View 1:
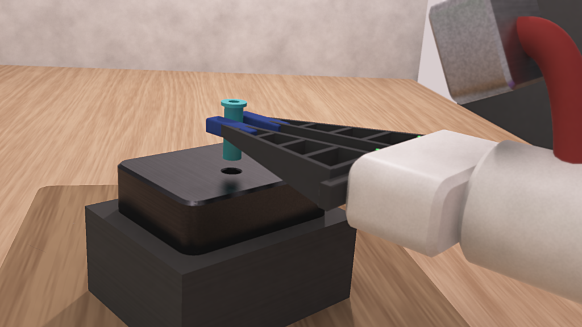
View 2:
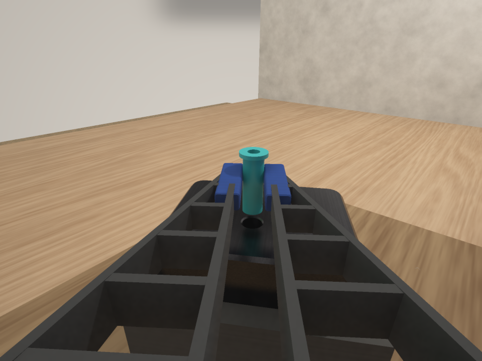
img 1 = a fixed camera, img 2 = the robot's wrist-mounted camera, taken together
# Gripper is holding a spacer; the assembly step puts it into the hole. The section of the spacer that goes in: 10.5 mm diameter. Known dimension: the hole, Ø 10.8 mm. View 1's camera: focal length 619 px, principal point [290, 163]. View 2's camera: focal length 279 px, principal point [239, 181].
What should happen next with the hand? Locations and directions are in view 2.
It's lined up and straight, so guide it straight in.
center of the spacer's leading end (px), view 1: [232, 157]
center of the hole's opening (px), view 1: [231, 170]
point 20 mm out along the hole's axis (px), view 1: [232, 136]
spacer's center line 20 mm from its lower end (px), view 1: [233, 123]
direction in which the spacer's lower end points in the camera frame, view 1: [-0.06, 0.95, 0.31]
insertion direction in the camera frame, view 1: [-0.06, 0.95, 0.31]
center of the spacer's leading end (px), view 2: [252, 209]
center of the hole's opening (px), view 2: [252, 222]
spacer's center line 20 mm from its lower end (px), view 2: [253, 174]
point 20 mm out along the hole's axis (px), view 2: [252, 188]
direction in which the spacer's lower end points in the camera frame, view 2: [0.00, 0.91, 0.42]
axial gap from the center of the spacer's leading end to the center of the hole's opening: 7.7 mm
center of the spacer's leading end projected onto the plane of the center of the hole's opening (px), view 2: [252, 222]
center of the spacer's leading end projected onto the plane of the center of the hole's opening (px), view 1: [231, 171]
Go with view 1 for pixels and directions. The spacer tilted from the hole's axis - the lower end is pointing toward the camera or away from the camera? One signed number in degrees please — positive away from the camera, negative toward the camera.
0
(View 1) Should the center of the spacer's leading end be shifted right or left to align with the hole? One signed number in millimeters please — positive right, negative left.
0.0
